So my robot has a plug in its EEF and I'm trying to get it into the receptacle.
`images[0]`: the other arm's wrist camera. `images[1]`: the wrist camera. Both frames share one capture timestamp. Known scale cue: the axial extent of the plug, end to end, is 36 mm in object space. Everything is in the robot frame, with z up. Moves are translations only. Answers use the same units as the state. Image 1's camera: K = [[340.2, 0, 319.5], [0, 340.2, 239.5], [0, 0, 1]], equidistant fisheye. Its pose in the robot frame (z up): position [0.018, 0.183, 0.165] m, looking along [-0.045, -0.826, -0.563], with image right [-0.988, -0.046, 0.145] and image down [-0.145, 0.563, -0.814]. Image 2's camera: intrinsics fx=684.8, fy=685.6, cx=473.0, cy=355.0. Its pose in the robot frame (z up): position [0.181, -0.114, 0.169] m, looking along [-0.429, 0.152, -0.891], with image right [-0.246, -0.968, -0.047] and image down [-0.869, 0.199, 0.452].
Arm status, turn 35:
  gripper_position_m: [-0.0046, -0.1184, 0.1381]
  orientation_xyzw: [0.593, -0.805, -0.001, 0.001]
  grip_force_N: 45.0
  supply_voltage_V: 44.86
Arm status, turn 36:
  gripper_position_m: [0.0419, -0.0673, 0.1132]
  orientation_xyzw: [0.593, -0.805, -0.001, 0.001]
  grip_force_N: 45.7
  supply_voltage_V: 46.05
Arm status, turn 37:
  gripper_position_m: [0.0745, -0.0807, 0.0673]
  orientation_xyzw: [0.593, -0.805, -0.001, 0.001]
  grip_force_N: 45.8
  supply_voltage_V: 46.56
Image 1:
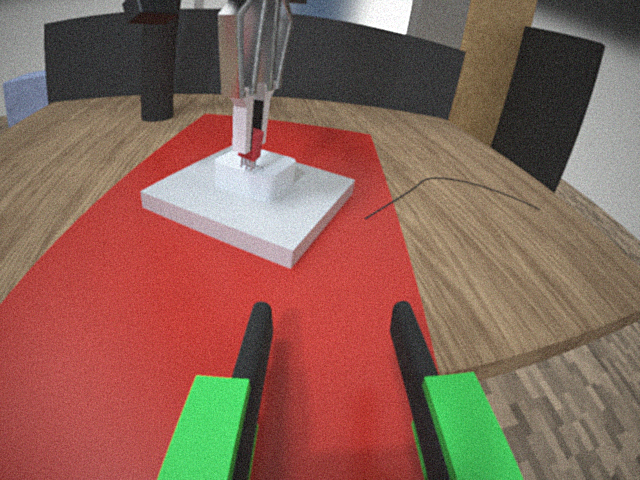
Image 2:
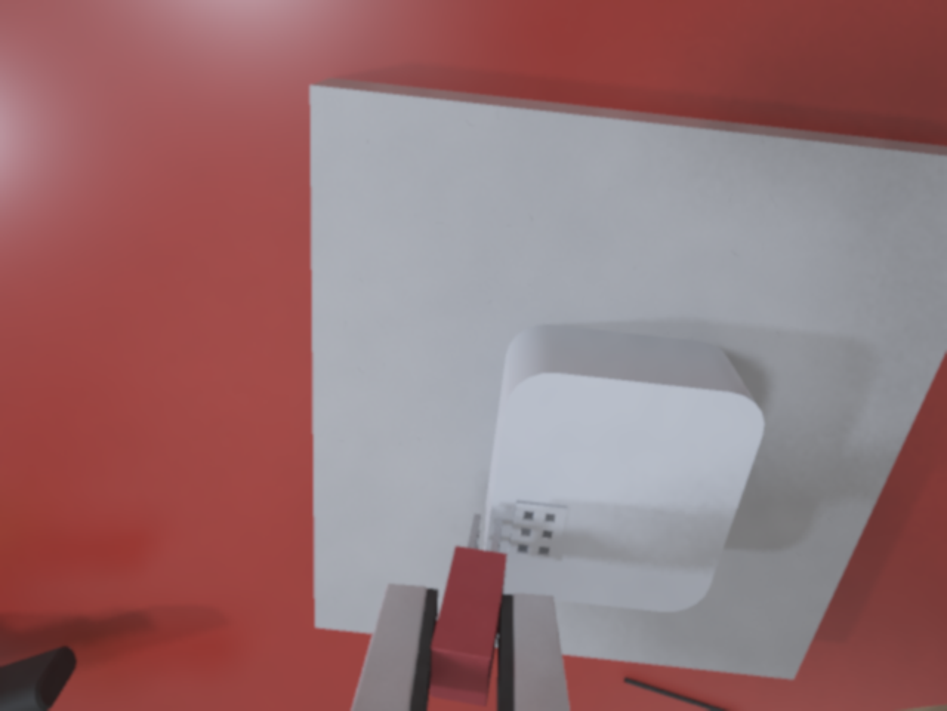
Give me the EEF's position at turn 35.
[-0.0046, -0.1184, 0.1381]
